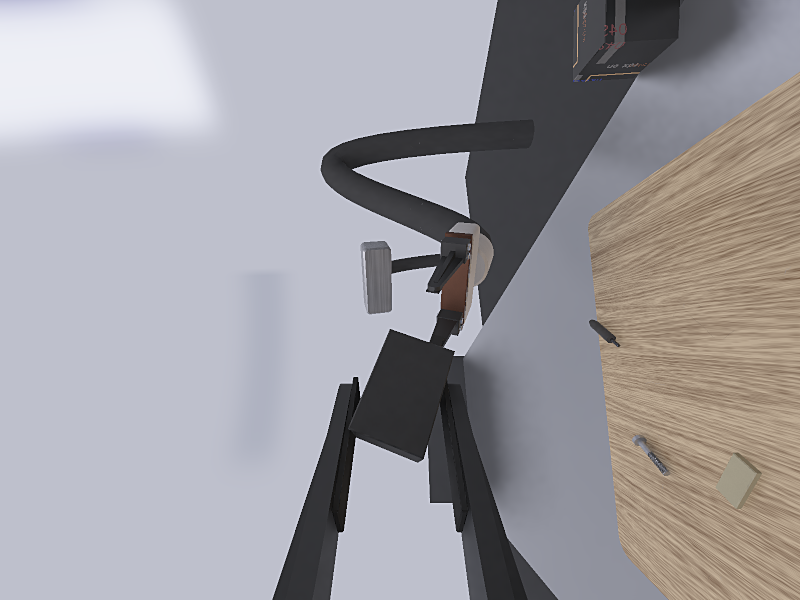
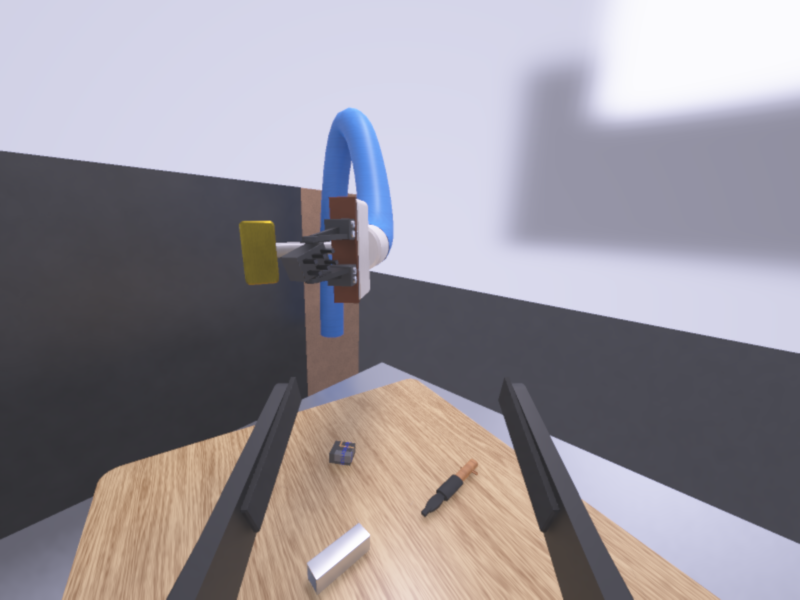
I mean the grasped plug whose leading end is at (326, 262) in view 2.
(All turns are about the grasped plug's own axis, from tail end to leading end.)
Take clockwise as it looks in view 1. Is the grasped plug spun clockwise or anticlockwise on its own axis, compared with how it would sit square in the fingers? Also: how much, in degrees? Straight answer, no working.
20° clockwise
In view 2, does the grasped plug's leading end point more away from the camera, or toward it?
Toward
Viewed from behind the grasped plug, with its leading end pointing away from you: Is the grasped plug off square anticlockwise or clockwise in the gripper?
Clockwise
